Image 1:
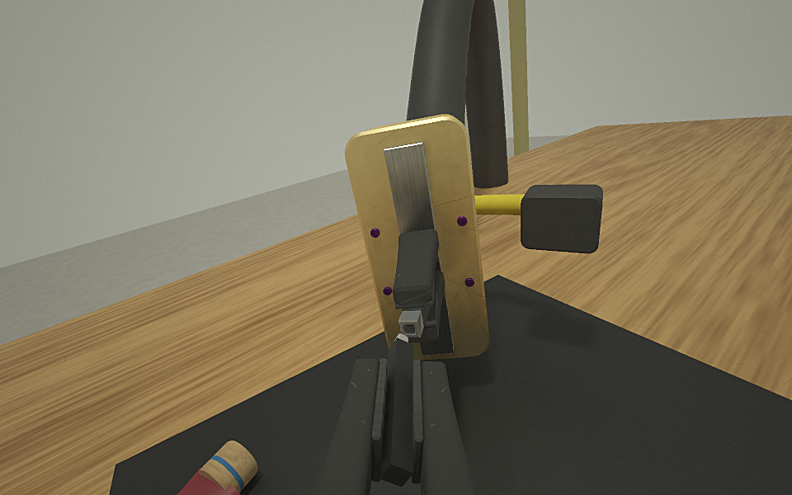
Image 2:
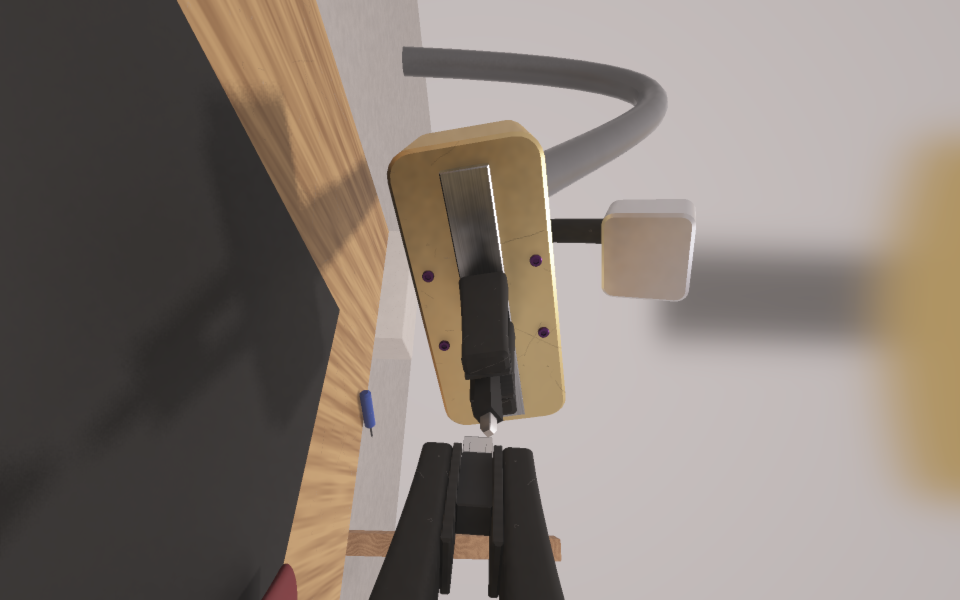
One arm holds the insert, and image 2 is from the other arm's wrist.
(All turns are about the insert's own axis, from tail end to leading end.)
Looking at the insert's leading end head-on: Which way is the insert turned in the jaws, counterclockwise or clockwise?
counterclockwise
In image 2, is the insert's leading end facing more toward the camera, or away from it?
toward
